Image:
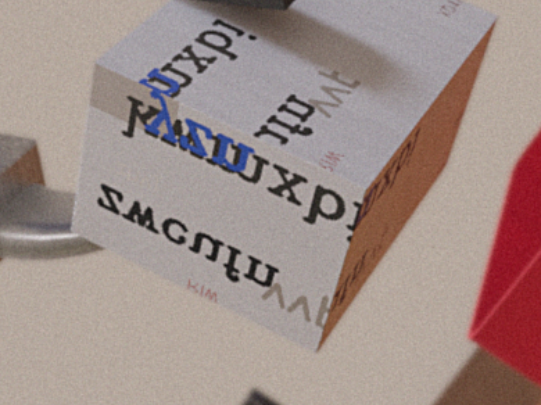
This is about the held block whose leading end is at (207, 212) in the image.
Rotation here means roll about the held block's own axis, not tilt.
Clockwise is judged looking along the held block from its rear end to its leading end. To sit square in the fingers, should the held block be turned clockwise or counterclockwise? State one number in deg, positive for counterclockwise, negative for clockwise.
-18
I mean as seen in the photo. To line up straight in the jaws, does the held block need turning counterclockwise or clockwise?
Counterclockwise
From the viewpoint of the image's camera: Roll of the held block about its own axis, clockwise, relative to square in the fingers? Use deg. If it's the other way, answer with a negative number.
18
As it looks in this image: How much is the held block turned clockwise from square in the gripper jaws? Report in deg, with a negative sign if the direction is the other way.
18
